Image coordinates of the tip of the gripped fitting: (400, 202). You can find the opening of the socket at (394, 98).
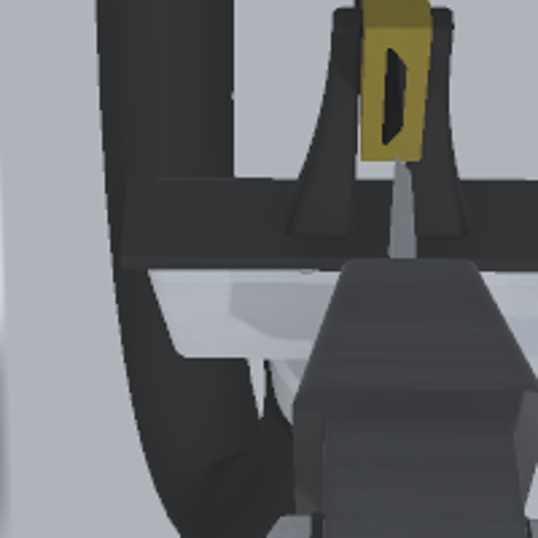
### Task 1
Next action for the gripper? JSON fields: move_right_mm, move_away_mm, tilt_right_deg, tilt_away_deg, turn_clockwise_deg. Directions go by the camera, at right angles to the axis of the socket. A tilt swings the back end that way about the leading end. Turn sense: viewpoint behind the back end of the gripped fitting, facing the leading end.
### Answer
{"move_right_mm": -0.1, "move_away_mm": 0.5, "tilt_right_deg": 0, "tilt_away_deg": 0, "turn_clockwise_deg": 0}
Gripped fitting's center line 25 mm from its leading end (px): (406, 319)
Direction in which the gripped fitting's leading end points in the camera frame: [0.03, -0.77, 0.64]
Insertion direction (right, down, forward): [0.02, -0.77, 0.64]
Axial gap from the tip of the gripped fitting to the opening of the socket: 27.8 mm
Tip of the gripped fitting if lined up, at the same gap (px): (399, 204)
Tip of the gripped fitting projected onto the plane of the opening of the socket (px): (394, 96)
